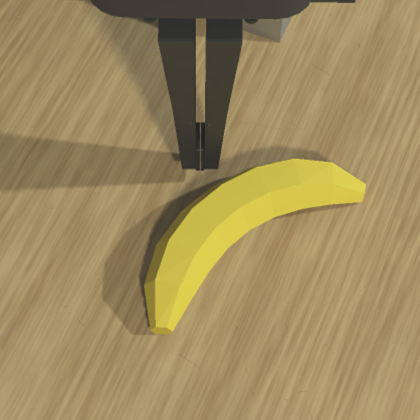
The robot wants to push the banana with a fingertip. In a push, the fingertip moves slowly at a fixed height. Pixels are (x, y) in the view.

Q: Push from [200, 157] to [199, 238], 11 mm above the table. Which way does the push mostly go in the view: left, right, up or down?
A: down

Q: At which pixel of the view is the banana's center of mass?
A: [239, 218]

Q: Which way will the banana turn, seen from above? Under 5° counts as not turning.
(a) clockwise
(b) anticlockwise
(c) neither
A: b
